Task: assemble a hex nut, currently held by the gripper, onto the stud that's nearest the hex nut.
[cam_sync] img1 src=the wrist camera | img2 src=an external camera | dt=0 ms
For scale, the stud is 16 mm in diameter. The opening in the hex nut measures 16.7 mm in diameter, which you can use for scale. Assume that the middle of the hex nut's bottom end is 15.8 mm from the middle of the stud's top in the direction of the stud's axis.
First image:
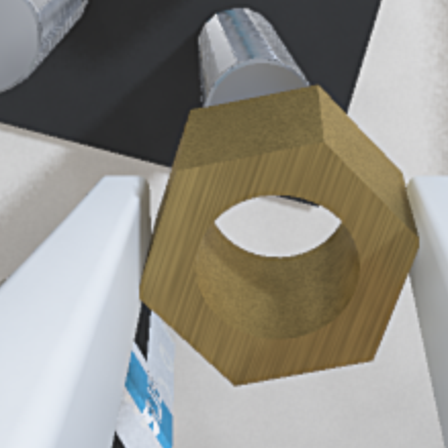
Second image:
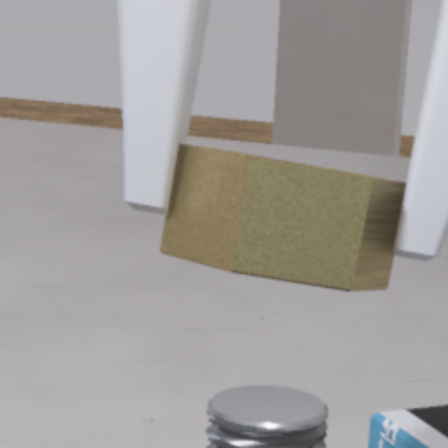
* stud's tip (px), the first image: (260, 115)
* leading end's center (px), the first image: (277, 194)
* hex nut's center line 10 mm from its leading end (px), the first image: (277, 246)
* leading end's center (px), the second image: (274, 271)
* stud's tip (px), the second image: (268, 403)
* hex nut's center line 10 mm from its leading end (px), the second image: (288, 192)
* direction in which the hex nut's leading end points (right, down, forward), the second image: [-0.17, 0.96, 0.23]
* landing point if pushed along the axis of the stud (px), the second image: (267, 390)
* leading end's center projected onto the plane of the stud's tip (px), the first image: (264, 152)
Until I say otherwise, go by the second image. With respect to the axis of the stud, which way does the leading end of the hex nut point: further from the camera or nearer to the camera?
nearer
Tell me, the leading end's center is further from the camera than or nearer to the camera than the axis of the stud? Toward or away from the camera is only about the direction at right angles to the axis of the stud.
further
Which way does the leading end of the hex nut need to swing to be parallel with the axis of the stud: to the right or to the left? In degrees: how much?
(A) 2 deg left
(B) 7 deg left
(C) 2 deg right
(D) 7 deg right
D
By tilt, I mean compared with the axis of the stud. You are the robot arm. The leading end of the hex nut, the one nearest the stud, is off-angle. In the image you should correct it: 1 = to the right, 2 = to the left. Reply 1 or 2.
1
